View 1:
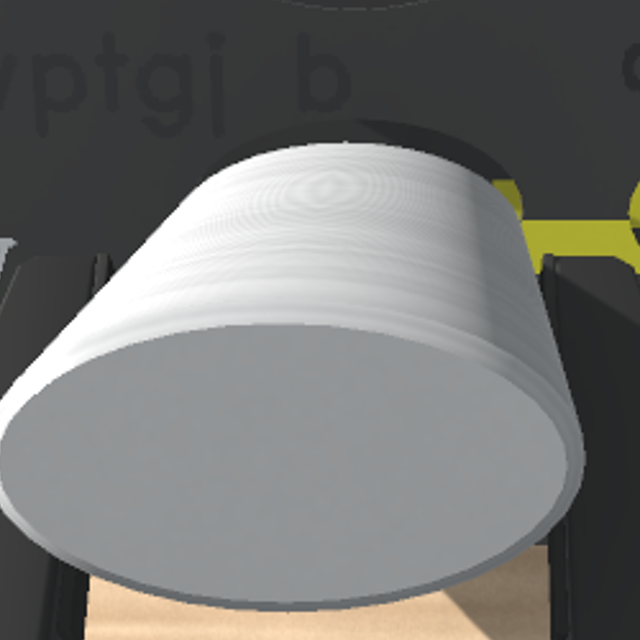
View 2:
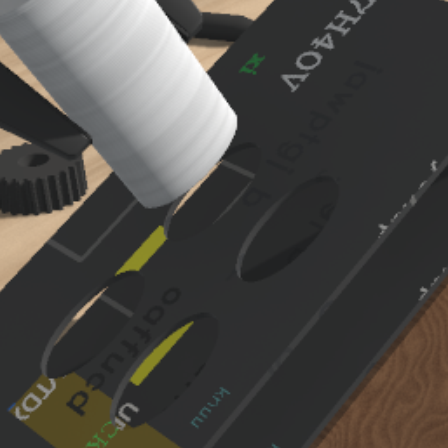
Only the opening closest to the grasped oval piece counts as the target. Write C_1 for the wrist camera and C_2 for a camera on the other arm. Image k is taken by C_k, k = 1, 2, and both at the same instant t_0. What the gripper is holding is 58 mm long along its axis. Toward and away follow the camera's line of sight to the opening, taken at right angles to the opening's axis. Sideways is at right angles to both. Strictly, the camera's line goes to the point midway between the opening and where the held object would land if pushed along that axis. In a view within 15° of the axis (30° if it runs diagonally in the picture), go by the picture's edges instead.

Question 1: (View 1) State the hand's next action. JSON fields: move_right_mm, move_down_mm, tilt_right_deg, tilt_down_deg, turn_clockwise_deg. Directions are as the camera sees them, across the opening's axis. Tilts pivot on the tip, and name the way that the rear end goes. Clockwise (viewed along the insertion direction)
{"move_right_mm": 0.3, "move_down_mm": -0.3, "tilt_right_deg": 0, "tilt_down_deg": 0, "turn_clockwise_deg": 0}
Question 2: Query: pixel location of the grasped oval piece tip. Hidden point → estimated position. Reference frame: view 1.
(347, 236)
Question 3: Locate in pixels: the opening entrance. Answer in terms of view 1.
(356, 212)
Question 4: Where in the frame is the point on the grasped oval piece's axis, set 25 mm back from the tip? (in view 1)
(328, 305)
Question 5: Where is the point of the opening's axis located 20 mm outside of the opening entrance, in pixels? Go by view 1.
(344, 257)
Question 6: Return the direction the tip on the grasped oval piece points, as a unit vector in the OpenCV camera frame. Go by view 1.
[0.00, -0.25, 0.97]
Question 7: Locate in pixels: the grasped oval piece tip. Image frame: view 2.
(191, 161)
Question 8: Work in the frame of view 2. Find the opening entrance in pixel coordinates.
(212, 191)
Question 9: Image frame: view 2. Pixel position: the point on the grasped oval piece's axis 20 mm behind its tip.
(144, 100)
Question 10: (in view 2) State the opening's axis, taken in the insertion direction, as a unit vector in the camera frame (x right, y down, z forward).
[0.37, 0.61, 0.70]
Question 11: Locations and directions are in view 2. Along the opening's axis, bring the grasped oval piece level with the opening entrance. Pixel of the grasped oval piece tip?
(212, 189)
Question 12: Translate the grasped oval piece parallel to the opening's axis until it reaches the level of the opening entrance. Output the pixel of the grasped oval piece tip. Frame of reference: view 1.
(353, 215)
